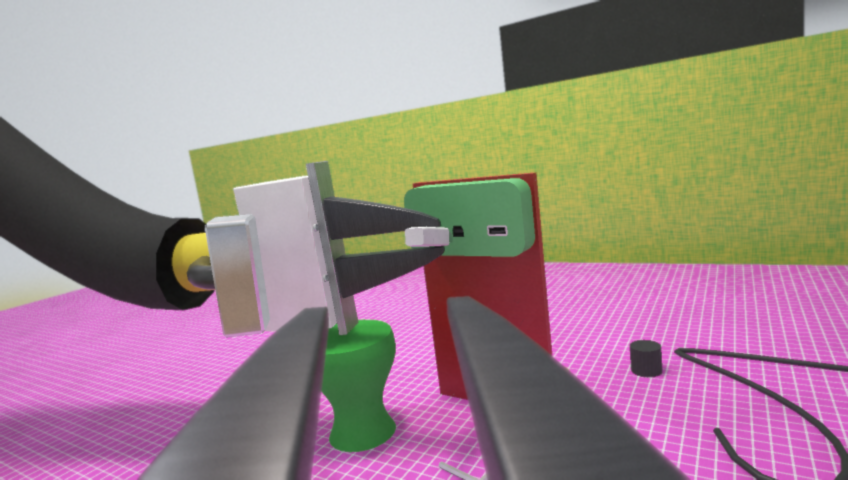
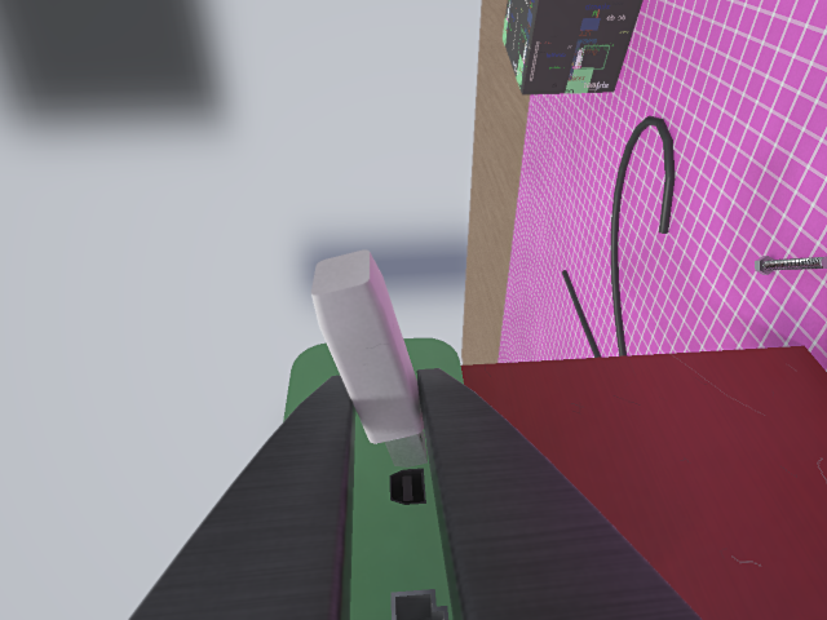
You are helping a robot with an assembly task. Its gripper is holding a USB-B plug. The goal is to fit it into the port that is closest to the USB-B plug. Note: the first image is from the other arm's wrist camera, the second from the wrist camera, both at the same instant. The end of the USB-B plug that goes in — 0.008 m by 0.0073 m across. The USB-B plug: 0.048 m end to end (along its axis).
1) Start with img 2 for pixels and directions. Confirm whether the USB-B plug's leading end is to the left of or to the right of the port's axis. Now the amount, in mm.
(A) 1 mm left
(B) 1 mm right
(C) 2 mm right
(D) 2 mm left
B

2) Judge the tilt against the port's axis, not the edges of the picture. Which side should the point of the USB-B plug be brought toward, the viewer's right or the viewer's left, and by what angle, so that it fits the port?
The viewer's left, 13°

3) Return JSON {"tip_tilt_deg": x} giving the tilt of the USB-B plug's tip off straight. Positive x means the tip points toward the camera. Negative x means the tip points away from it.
{"tip_tilt_deg": 9}

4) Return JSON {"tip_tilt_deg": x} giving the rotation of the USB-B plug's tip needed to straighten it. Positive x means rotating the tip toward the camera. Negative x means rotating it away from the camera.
{"tip_tilt_deg": -9}

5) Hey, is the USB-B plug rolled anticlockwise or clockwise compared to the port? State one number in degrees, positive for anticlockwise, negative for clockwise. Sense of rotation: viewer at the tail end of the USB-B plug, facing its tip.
+2
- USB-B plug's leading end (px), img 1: (447, 237)
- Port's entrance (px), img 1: (457, 231)
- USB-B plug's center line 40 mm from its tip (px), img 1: (420, 236)
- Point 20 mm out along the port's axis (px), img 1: (442, 237)
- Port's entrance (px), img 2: (407, 486)
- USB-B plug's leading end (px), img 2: (410, 452)
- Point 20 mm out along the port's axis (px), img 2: (405, 439)
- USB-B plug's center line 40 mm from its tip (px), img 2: (355, 307)
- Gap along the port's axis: 15 mm
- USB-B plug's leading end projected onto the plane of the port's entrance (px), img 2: (411, 486)
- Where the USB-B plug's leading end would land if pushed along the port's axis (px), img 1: (458, 232)
